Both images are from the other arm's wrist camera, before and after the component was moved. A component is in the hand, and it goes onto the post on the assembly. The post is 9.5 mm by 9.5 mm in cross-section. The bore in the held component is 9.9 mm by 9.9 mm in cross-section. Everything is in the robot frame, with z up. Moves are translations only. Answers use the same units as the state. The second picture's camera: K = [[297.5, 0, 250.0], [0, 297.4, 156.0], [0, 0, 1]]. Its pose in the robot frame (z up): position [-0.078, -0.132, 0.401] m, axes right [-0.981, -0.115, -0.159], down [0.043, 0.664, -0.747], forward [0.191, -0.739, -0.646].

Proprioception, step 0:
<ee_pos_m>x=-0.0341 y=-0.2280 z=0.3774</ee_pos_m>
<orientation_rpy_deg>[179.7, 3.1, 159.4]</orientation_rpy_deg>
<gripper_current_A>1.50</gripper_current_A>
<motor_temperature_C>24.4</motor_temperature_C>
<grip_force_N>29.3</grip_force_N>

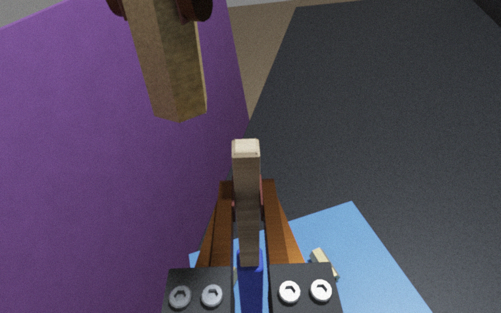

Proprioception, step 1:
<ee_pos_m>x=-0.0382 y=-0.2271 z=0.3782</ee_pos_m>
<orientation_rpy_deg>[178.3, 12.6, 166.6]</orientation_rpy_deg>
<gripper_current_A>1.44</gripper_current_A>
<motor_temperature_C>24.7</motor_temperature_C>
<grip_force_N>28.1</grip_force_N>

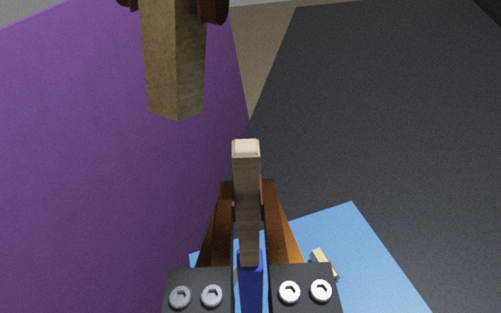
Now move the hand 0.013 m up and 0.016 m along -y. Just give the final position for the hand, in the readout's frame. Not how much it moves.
x=-0.0382 y=-0.2431 z=0.3912
